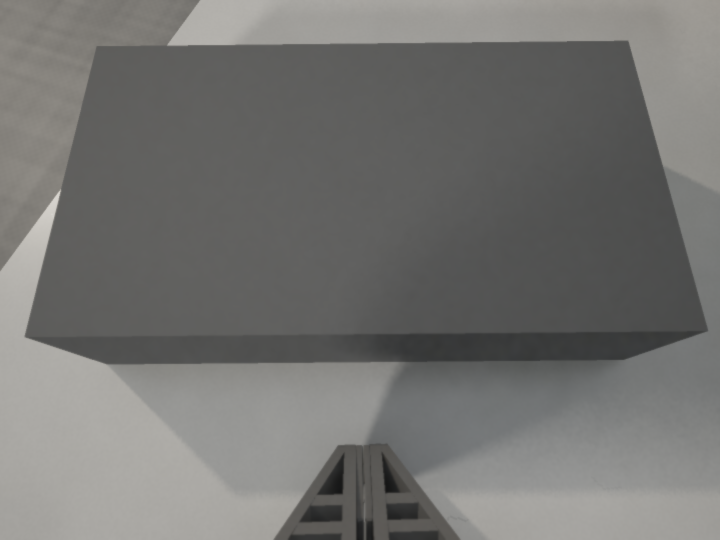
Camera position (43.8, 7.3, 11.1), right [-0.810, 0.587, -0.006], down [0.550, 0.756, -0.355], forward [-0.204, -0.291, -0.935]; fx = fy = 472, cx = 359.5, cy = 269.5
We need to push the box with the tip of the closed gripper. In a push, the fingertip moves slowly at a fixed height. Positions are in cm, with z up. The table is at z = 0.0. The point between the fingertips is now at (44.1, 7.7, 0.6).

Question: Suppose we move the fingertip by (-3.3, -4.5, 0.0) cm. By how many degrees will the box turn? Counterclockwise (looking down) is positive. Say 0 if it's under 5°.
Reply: 0
